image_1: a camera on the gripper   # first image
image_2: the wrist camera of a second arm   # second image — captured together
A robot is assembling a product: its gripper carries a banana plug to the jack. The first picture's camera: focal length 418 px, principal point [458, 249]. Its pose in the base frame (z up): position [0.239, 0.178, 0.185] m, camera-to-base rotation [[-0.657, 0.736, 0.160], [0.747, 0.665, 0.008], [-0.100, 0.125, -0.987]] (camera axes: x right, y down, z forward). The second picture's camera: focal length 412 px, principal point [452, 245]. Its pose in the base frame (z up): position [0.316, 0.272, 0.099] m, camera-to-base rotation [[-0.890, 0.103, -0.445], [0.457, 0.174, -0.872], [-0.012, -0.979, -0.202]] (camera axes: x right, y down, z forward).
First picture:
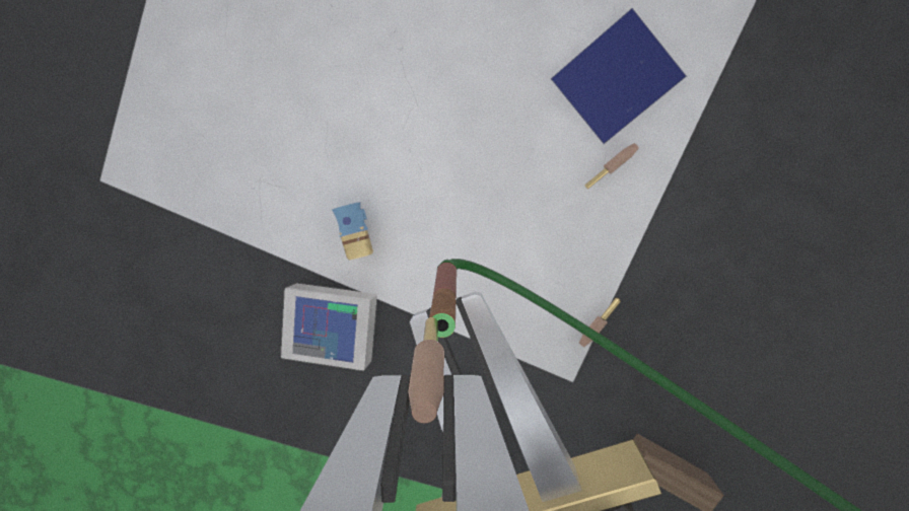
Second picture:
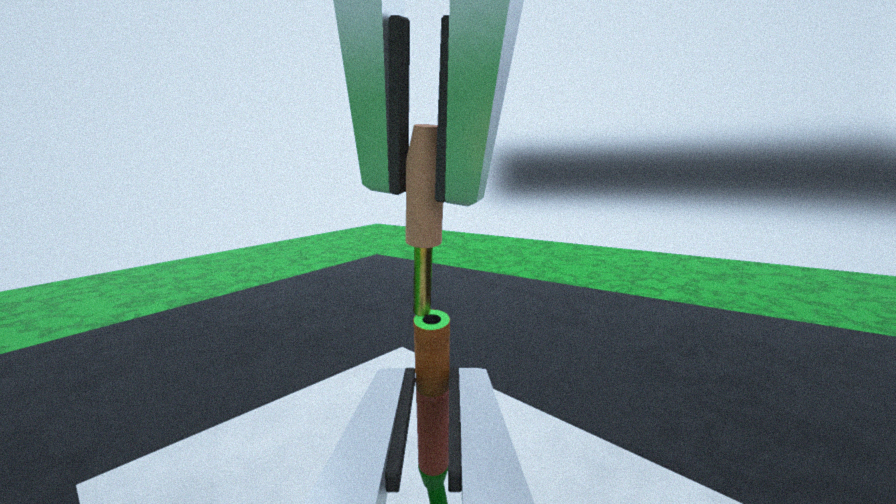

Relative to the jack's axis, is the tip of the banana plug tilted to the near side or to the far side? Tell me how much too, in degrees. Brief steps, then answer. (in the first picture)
Tip at [431, 322]
30 mm back along its center line: [427, 379]
If it were straight, that would be at [423, 383]
The difference has a component of 4.4 px to the near side
At about 3.68 px/mm, that's 4.4 / 3.68 = 1.2 mm
Its tail end leans asin(1.2 / 30) = 2° that way, so its tip points to the far side
Answer: 2° to the far side

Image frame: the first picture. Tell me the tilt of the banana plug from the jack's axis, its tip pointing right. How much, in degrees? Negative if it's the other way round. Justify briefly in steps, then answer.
Tip at [431, 322]
30 mm back along its center line: [427, 379]
If it were straight, that would be at [423, 383]
The difference has a component of 3.2 px right
At about 4.31 px/mm, that's 3.2 / 4.31 = 0.7 mm
Its tail end leans asin(0.7 / 30) = 1° that way, so its tip points left
Answer: -1

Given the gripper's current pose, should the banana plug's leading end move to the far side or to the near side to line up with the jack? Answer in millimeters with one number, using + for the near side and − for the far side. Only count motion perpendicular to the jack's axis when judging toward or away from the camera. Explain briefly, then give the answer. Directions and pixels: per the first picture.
The first picture: tip at [431, 322], jack at [441, 325]
The second picture: tip at [421, 313], jack at [431, 319]
Let g be the gap along the axis, d the offset away from the first picture's camera, and s the offset to the right in the first picture
s ≈ -3.1 mm
In the first picture it looks -0.6 mm out along the axis: 0.47 g + 0.88 d + 0.02 s = -0.6
In the second picture it looks 1.4 mm out along the axis: 0.83 g - 0.47 d - 0.29 s = 1.4
Solving: g = 0.2 mm, d = -0.7 mm
Answer: -0.7

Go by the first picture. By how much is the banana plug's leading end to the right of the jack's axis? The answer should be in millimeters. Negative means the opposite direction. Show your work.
Tip at [431, 322], jack at [441, 325]
Gap along the axis ≈ 0.2 mm
Pushed straight in, it lands at [431, 322]
Its miss has a component of 10.3 px left
Scale that way ≈ 3.31 px/mm
Offset = 10.3 / 3.31 = 3.1 mm
Answer: -3.1
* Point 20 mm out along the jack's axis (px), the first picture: [438, 362]
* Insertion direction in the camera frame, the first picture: [0.00, -0.30, 0.95]
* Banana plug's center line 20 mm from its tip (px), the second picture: [423, 232]
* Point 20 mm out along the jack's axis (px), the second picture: [430, 237]
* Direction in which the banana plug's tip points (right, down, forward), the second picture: [-0.05, 0.93, 0.38]
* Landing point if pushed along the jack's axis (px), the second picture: [421, 314]

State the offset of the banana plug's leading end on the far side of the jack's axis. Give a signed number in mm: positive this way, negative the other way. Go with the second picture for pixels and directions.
2.3
